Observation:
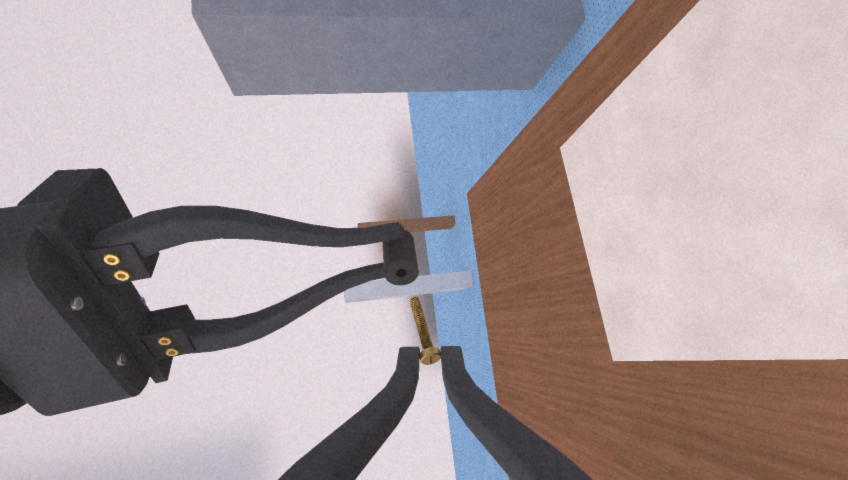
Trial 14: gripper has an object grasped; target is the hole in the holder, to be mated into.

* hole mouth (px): x=401, y=273
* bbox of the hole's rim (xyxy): [395, 268, 407, 277]
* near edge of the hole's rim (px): x=401, y=268
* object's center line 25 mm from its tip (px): x=430, y=356
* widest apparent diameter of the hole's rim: 12 px
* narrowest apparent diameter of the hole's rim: 9 px
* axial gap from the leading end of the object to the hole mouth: 23.8 mm
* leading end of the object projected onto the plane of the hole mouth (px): x=408, y=259
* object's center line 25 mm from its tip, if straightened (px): x=421, y=353
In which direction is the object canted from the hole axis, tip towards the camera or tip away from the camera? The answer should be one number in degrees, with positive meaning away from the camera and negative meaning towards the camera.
-8
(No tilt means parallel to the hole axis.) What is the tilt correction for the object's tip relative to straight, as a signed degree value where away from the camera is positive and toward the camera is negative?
+8°
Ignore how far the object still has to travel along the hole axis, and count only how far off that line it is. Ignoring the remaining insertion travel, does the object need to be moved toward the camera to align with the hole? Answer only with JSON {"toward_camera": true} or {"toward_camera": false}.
{"toward_camera": false}
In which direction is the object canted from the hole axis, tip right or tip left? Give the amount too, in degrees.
left, 7 degrees
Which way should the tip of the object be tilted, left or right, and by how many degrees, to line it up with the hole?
Right, 7 degrees
